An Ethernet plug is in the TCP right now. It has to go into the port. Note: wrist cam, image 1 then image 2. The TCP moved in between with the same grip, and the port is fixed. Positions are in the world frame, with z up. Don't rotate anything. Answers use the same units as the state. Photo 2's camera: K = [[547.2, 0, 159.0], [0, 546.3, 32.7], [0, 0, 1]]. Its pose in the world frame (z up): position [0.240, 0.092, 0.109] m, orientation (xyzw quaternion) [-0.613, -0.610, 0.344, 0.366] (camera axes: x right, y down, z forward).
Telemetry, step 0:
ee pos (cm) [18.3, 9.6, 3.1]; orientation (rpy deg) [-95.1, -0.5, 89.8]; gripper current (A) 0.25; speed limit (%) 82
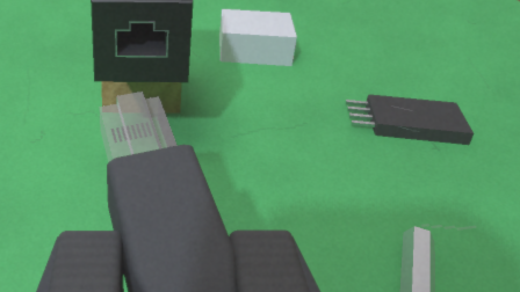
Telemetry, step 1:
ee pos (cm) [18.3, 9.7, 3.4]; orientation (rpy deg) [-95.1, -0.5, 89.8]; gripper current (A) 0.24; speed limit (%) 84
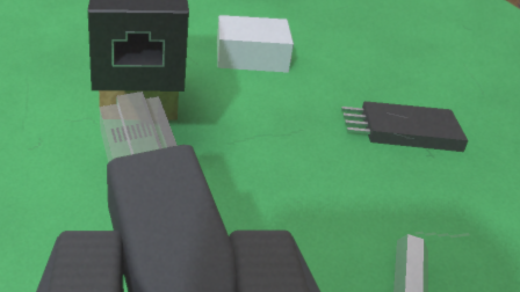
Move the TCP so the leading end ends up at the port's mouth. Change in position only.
[-2.7, 0.1, -0.3]

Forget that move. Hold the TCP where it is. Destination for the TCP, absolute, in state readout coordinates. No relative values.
[18.3, 9.7, 3.4]

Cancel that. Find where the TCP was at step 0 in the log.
[18.3, 9.6, 3.1]
